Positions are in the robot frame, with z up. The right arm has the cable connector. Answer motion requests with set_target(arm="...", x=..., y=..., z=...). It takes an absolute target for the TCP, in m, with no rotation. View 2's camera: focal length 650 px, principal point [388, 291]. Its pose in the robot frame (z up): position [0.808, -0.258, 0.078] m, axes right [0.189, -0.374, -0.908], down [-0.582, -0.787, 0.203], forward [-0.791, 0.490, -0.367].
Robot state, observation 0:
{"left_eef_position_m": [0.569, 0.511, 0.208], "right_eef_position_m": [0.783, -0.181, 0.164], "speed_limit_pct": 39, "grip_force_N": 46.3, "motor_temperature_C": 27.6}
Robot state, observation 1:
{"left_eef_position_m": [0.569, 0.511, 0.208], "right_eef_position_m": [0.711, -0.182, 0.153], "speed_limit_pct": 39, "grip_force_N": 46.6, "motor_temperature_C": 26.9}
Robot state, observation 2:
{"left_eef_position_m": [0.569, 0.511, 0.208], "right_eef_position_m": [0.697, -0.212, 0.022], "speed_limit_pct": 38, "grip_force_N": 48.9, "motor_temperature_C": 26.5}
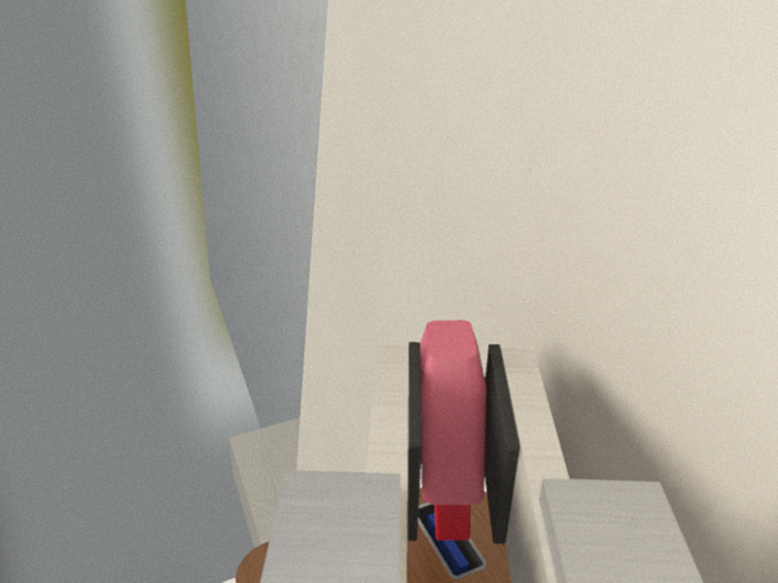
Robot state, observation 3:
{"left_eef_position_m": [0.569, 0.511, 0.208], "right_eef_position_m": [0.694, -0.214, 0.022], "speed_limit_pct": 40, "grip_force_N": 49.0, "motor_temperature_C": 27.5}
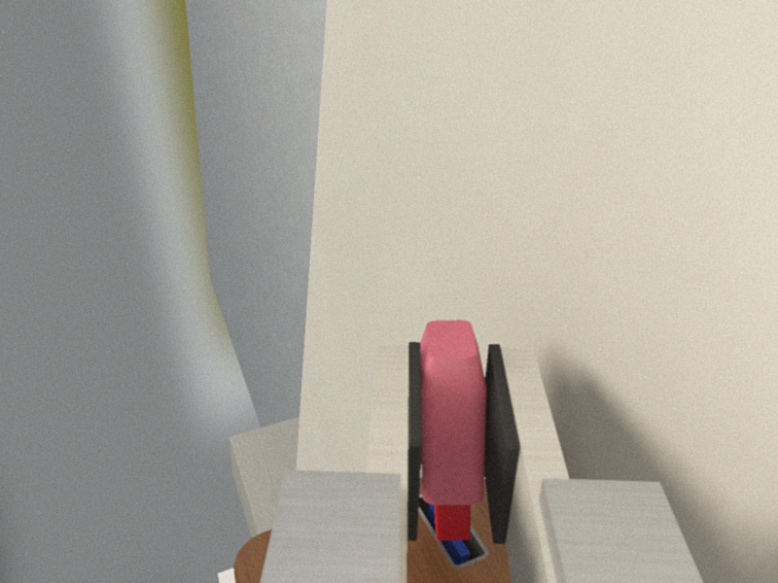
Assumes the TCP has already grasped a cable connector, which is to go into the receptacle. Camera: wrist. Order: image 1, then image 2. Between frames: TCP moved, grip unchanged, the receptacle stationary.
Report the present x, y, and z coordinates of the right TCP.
[0.694, -0.214, 0.022]
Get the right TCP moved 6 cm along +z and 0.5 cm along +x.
set_target(arm="right", x=0.699, y=-0.214, z=0.082)
